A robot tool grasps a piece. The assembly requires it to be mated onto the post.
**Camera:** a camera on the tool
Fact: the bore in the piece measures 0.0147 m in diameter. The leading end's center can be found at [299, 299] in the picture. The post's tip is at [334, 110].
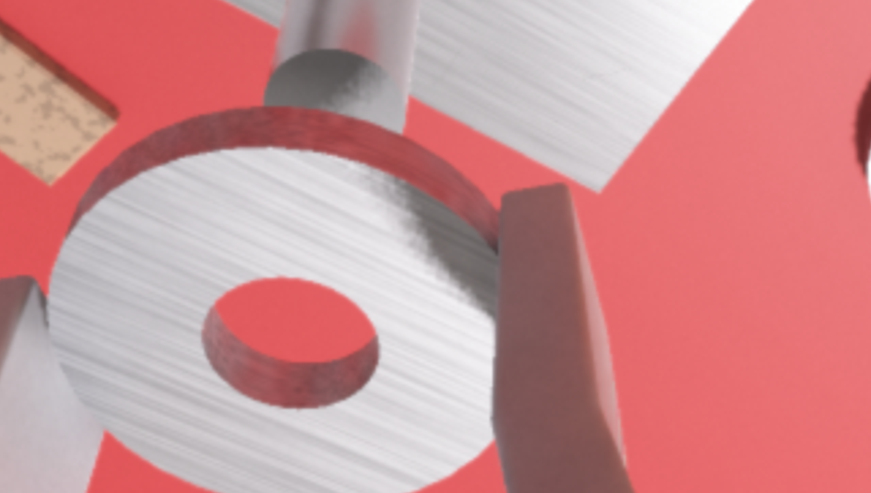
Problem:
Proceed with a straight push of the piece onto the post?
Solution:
Yes. It's lined up and straight, so push it straight on.
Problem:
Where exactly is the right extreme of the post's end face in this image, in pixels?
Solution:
[404, 124]
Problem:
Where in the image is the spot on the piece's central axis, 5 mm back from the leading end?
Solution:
[292, 338]
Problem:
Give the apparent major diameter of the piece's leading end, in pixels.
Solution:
470 px
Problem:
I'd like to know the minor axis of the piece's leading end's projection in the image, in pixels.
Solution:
350 px
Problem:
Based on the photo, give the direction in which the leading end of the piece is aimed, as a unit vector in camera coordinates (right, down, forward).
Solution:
[0.00, -0.68, 0.74]
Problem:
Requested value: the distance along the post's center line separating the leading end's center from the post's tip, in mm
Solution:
28.6 mm
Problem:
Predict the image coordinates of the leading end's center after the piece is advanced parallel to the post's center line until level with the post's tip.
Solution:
[334, 111]
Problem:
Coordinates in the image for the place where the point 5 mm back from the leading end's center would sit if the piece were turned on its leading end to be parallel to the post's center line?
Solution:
[292, 338]
